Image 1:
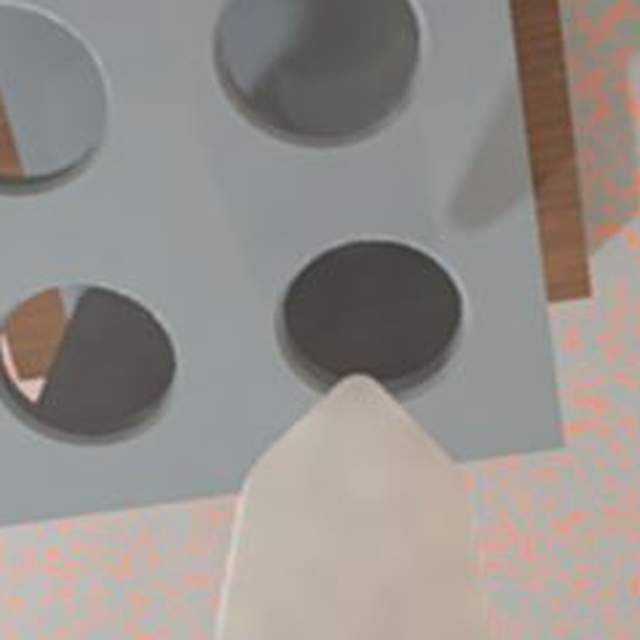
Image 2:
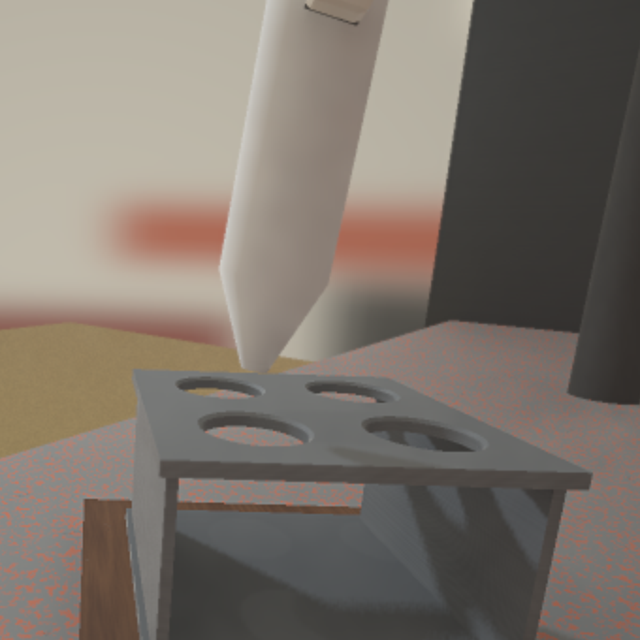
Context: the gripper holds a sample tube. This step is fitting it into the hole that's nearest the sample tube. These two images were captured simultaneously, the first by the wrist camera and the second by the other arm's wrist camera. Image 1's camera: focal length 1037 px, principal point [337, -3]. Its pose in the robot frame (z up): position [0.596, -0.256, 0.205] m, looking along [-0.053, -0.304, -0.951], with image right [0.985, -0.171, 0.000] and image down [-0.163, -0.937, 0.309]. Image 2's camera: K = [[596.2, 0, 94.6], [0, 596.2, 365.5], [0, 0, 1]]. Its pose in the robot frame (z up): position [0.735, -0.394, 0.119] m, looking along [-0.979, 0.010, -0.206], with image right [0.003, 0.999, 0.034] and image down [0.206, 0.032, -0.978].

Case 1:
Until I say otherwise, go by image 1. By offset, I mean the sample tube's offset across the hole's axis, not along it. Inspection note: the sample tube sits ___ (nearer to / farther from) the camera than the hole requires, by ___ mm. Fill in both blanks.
Farther from, 1.0 mm
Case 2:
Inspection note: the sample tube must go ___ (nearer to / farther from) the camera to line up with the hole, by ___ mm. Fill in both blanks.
Nearer to, 1.0 mm
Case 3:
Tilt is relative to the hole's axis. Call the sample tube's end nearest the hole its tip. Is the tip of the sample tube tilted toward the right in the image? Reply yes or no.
yes
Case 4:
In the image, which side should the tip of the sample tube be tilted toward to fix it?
Left
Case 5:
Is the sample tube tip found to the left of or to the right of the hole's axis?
Left
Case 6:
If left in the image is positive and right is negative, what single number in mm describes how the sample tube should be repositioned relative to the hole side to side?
-2.5 mm
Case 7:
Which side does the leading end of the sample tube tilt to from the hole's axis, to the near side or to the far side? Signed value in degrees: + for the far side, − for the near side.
6
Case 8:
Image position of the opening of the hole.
[373, 323]
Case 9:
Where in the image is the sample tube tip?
[358, 397]
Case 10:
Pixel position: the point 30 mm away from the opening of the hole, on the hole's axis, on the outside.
[381, 473]
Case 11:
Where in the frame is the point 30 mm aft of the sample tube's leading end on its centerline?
[355, 561]
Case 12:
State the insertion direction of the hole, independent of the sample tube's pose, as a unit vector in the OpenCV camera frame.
[0.00, -0.31, 0.95]
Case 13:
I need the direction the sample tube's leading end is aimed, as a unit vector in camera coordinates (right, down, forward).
[0.03, -0.21, 0.98]
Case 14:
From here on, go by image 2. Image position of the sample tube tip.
[254, 369]
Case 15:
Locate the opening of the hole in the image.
[254, 427]
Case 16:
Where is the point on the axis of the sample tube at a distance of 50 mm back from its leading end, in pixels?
[292, 172]
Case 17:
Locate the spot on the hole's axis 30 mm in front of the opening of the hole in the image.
[264, 314]
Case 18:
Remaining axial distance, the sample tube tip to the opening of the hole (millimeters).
15.0 mm
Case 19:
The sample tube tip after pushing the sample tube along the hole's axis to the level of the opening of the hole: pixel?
[249, 424]
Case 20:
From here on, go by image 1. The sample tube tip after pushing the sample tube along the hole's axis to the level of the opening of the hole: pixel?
[356, 329]
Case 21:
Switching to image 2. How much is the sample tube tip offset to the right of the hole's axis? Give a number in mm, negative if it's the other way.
-1.3
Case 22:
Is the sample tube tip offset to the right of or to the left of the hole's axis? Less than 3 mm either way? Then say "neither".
neither
